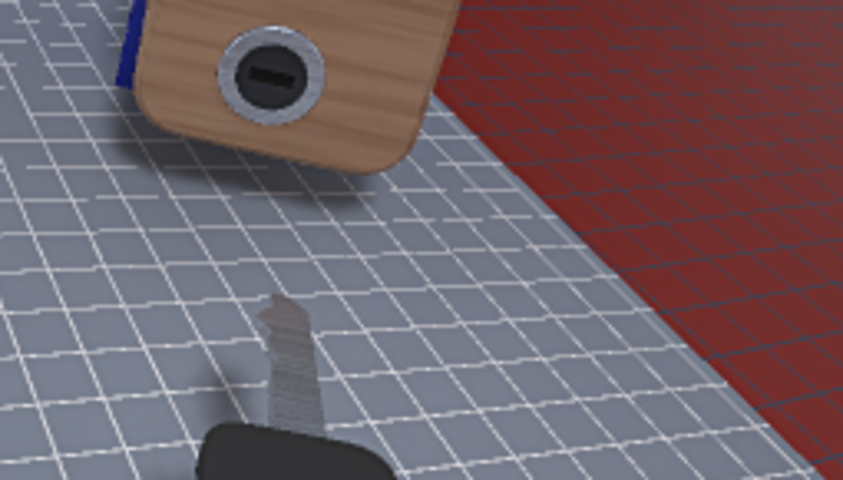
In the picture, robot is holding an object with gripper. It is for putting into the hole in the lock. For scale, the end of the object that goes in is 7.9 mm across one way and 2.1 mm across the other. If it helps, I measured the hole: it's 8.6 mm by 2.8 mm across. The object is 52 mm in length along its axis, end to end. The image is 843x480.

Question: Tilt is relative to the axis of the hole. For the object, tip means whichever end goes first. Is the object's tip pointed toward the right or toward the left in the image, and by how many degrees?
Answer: Toward the left, 3°
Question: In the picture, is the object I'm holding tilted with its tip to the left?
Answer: Yes
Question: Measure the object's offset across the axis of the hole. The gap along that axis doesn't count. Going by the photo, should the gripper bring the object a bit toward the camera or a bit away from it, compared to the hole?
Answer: A bit toward the camera, 1.3 mm.
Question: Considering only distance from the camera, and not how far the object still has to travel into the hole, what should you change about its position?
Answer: Move it closer to the camera
